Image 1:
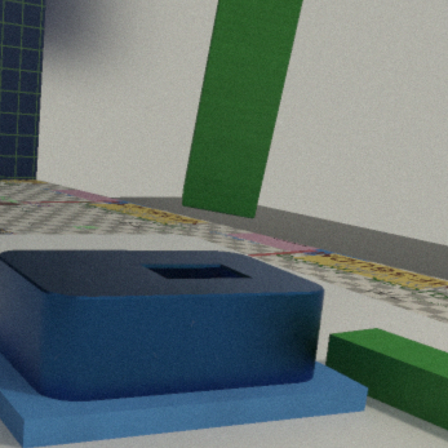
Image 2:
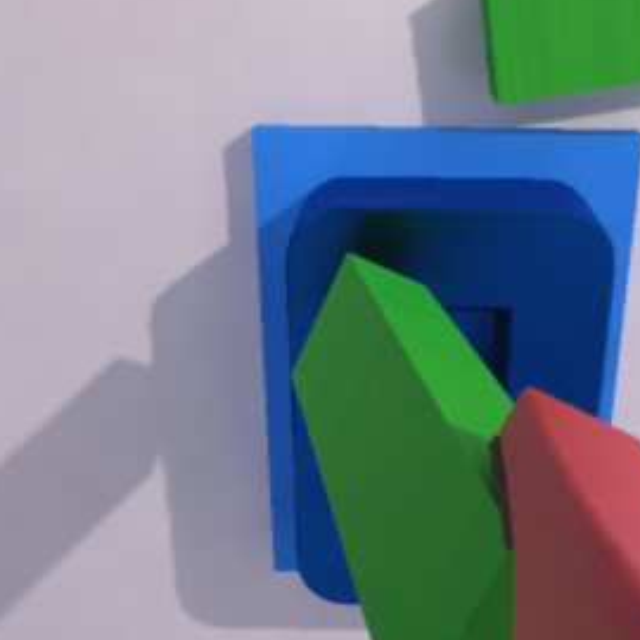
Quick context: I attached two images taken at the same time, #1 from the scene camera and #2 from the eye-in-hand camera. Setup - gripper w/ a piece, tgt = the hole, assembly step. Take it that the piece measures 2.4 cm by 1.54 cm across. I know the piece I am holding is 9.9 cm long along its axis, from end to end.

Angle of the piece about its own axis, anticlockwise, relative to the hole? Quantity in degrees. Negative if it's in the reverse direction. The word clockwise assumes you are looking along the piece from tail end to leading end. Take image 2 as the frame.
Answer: -26
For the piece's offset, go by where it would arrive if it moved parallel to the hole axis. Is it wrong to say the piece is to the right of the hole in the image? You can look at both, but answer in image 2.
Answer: Yes
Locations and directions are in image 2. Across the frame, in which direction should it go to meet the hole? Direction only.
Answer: right
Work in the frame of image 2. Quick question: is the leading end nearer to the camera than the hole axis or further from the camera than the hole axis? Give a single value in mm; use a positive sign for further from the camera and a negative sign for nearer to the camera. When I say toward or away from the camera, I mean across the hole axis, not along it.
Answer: -16.9
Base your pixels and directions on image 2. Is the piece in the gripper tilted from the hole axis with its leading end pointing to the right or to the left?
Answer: left
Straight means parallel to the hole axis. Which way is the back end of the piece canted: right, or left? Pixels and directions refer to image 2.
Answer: It's canted right.
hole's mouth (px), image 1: x=195, y=271
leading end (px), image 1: x=217, y=205
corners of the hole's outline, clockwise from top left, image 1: x=143, y=264, x=219, y=264, x=249, y=277, x=169, y=278
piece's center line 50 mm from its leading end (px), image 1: x=248, y=54
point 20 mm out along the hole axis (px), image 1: x=202, y=206
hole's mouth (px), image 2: x=456, y=377
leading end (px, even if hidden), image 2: x=357, y=329
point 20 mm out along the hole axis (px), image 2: x=461, y=418
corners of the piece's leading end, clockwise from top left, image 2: x=348, y=255, x=420, y=286, x=365, y=398, x=294, y=371
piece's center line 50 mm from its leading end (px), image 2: x=417, y=450
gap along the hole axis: 17.8 mm
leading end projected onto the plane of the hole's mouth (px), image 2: x=360, y=298
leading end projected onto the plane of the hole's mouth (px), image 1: x=212, y=258
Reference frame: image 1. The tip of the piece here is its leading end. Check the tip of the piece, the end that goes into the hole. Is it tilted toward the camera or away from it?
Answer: Away from it
